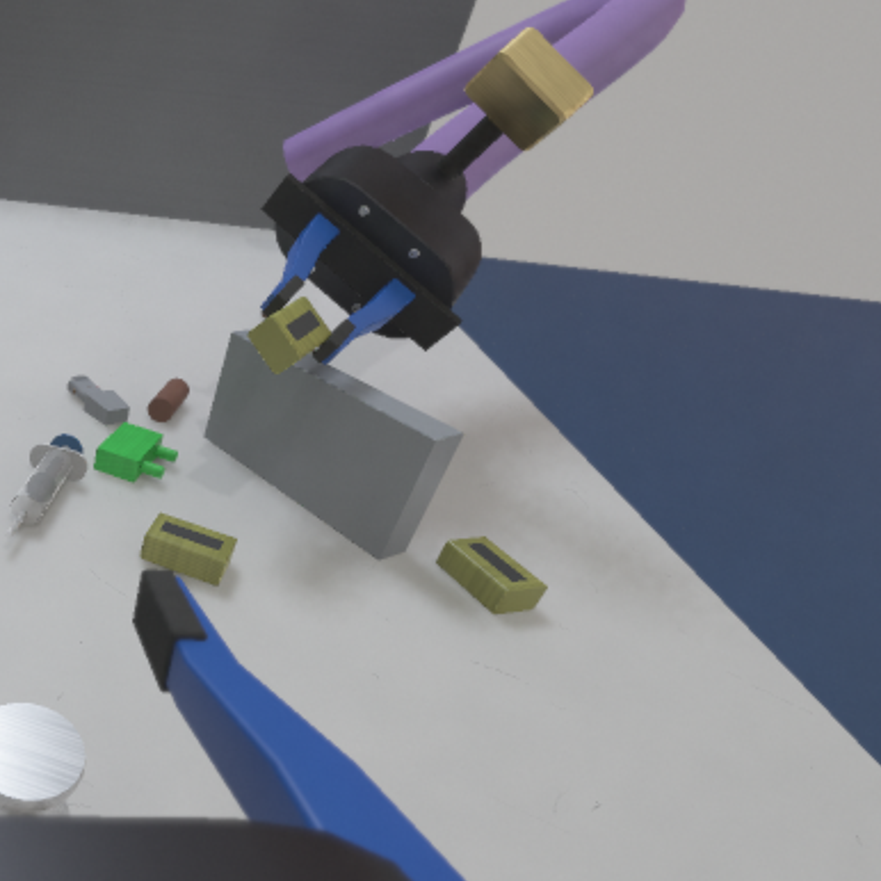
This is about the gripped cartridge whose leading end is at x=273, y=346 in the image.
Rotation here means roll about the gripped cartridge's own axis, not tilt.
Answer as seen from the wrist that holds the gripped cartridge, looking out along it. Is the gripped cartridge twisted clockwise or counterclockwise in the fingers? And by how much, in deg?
Counterclockwise, 10 deg
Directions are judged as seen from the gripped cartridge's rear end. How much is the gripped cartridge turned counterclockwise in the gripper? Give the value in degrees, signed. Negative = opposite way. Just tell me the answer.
10
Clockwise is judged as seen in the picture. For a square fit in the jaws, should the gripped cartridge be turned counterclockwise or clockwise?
Counterclockwise
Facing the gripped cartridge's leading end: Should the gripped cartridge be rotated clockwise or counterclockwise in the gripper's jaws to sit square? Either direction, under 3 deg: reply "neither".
Counterclockwise
